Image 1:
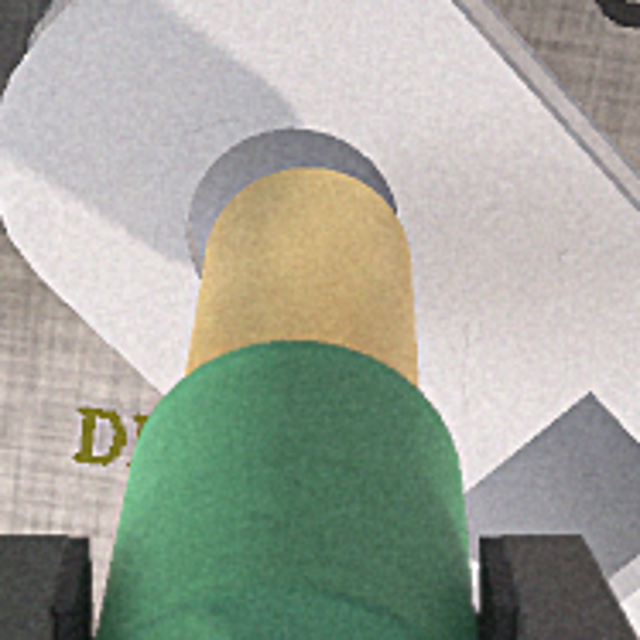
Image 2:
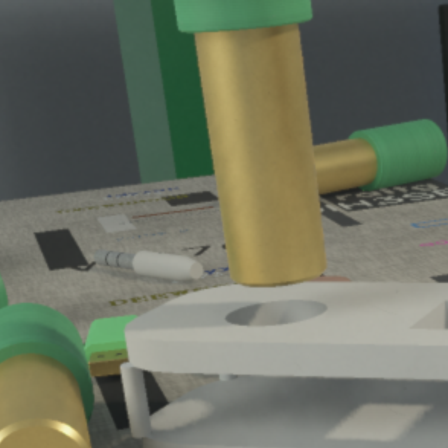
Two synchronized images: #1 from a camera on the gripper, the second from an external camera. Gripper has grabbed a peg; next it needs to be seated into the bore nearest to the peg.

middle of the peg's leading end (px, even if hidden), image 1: (308, 264)
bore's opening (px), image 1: (293, 233)
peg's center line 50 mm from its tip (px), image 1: (298, 450)
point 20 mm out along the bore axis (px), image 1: (291, 292)
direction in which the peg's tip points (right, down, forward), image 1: [0.03, -0.53, 0.85]
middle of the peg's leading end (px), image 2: (279, 276)
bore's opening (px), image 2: (276, 312)
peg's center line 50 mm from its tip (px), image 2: (251, 65)
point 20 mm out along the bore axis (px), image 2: (266, 232)
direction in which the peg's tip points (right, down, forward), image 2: [0.08, 0.93, 0.37]
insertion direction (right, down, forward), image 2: [0.07, 0.94, 0.35]
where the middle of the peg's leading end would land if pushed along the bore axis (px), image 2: (284, 311)
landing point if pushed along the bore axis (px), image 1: (308, 238)
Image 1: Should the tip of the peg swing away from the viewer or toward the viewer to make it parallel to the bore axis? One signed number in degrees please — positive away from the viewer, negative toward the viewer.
1
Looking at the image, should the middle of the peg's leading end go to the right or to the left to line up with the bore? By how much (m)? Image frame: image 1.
left, 0.0018 m
